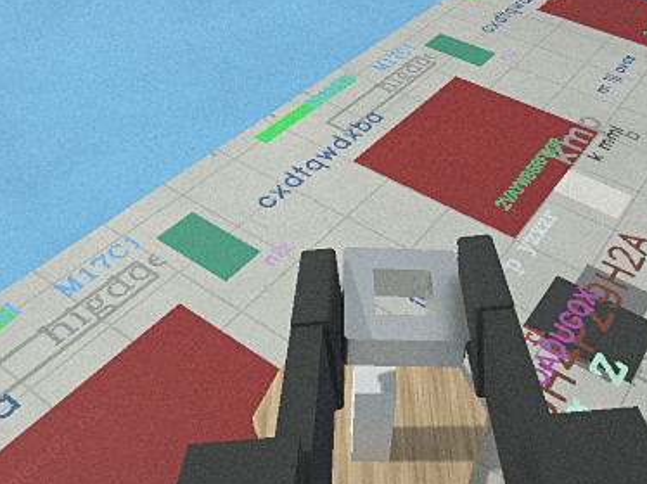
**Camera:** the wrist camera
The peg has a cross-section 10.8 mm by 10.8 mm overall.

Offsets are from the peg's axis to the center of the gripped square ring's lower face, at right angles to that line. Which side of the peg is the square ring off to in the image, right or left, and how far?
Right, 4.3 mm
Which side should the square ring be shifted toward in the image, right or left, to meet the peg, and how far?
Left, 4.3 mm
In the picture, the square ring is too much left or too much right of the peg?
Too much right
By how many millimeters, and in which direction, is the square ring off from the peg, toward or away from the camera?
2.8 mm toward the camera
